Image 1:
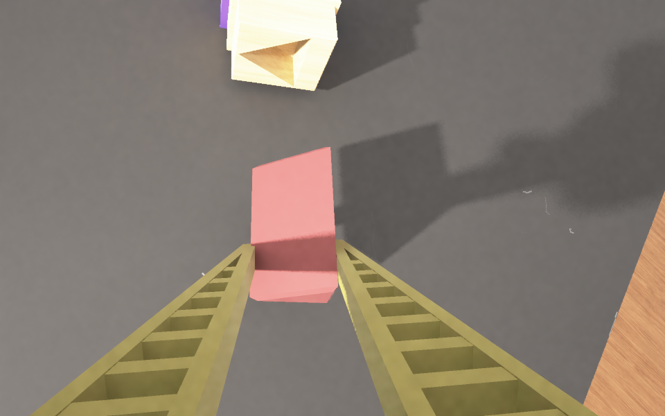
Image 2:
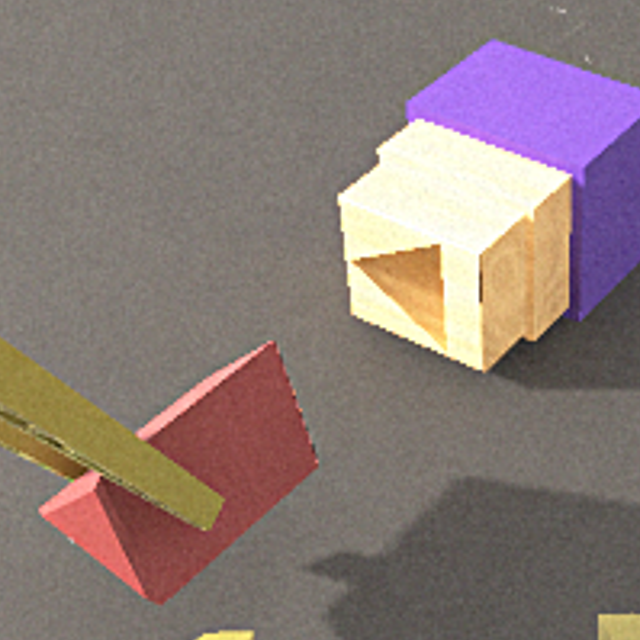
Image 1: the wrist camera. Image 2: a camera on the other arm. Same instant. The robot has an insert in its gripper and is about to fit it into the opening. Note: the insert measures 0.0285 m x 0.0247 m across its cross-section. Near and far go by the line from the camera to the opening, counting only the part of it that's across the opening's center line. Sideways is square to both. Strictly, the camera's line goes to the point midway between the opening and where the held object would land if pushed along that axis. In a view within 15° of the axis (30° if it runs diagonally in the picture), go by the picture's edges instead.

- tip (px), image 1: [302, 165]
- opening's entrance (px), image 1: [281, 61]
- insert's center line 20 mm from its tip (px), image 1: [303, 221]
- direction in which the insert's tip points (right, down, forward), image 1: [-0.05, -0.94, 0.35]
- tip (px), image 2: [269, 392]
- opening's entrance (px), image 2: [412, 286]
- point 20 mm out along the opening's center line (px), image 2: [353, 337]
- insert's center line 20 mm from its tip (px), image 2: [194, 454]
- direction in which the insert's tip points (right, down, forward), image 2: [0.55, -0.59, 0.59]
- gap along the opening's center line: 49.0 mm
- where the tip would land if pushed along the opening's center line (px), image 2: [425, 259]
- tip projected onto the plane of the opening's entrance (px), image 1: [296, 47]

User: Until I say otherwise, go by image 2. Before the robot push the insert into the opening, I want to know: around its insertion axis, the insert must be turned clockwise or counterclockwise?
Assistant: Clockwise

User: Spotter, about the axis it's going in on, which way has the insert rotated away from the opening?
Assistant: Counterclockwise

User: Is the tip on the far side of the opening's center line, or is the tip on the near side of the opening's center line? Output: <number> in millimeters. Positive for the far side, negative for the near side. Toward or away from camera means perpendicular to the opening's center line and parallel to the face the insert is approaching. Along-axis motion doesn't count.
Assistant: -9.1

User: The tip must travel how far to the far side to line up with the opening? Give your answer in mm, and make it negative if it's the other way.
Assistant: 9.1

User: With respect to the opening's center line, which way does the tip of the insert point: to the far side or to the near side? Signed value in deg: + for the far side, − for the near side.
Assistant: -1

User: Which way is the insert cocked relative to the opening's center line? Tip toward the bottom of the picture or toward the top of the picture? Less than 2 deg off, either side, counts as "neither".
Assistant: neither

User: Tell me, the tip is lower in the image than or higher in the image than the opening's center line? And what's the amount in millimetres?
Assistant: 2.4 mm higher
